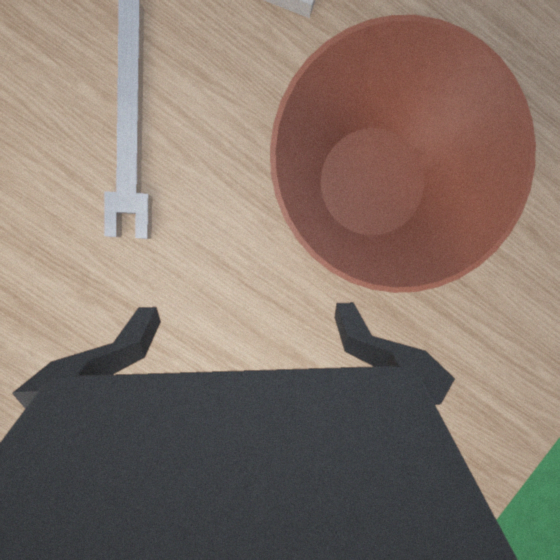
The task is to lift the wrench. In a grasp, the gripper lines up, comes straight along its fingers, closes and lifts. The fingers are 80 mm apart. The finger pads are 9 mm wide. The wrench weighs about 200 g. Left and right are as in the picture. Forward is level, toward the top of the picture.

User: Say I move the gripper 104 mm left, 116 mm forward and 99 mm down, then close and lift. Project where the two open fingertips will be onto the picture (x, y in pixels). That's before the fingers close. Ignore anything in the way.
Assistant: [64, 137] and [172, 137]

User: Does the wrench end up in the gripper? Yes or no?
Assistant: Yes
